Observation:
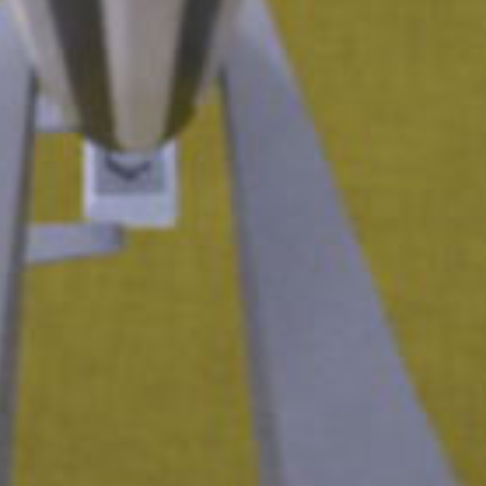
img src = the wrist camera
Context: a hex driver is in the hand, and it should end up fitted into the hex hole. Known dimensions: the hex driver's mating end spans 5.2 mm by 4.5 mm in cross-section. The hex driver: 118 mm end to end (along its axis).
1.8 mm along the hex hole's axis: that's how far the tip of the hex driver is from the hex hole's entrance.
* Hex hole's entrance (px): (129, 153)
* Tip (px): (130, 149)
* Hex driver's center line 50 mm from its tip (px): (129, 72)
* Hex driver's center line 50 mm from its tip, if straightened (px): (130, 69)
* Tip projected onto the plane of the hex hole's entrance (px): (130, 151)

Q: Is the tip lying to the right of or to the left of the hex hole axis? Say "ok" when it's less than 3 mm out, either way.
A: ok

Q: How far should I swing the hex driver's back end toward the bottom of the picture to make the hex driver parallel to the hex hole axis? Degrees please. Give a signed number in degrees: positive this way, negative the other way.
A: 0
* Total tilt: 0°
